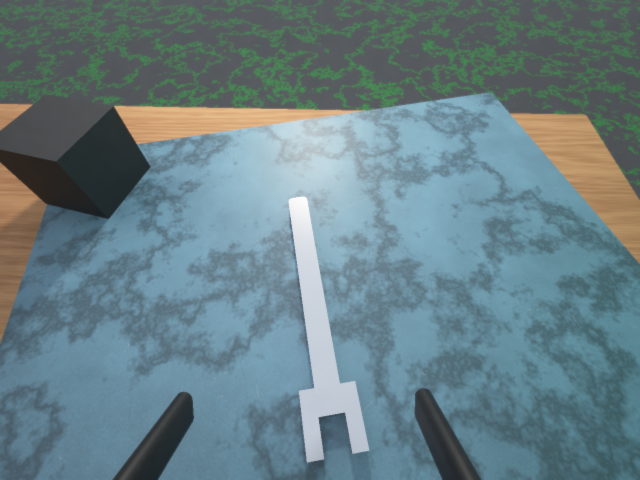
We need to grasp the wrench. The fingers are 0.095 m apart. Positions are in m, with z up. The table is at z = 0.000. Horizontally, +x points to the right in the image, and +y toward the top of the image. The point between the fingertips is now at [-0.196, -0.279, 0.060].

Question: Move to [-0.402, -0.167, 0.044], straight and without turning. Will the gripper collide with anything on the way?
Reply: No

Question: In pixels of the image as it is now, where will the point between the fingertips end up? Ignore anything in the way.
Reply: [5, 223]

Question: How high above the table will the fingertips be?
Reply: 0.044 m
